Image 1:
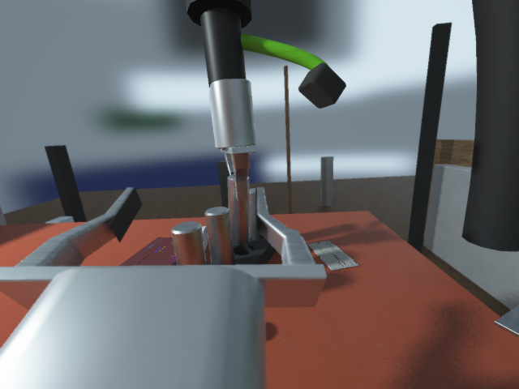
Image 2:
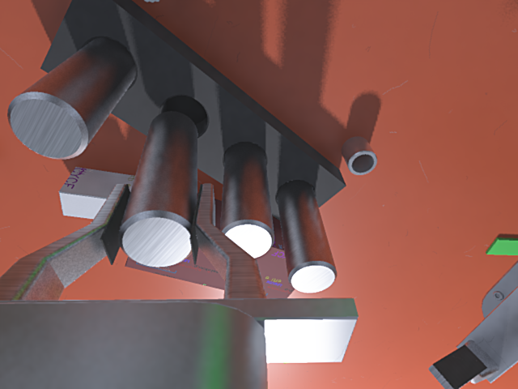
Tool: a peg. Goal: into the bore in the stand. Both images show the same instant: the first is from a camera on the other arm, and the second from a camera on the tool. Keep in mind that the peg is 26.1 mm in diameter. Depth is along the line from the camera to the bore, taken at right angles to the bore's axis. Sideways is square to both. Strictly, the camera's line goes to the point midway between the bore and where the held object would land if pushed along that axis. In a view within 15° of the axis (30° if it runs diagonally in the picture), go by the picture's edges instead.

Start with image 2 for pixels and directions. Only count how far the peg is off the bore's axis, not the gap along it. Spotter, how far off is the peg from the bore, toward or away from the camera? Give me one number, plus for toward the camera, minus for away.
-5.2 mm
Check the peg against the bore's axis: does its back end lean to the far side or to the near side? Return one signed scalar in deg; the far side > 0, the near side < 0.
-5
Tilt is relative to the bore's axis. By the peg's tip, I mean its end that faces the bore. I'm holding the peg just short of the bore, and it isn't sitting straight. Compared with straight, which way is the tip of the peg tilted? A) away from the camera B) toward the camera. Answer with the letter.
A
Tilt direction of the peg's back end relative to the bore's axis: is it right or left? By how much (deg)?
right, 4°
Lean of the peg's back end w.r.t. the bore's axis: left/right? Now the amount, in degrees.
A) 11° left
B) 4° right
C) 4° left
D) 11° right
B
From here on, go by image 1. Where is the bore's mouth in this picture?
[243, 249]
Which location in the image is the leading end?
[239, 241]
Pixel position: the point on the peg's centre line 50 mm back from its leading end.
[238, 206]
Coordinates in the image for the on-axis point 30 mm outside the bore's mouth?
[241, 228]
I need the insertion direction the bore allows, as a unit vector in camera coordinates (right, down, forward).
[0.06, 0.97, 0.25]
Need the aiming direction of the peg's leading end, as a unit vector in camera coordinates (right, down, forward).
[-0.01, 0.94, 0.33]
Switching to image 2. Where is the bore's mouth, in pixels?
[184, 118]
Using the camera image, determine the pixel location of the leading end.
[173, 132]
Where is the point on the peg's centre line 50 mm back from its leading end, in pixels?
[166, 181]
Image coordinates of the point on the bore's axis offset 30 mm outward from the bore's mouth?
[176, 144]
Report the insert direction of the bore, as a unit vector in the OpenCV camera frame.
[-0.05, -0.62, 0.78]
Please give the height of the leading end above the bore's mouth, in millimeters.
10.1 mm
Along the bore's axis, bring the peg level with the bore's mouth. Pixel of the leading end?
[176, 124]
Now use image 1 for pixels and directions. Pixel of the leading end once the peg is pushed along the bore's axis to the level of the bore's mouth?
[240, 248]
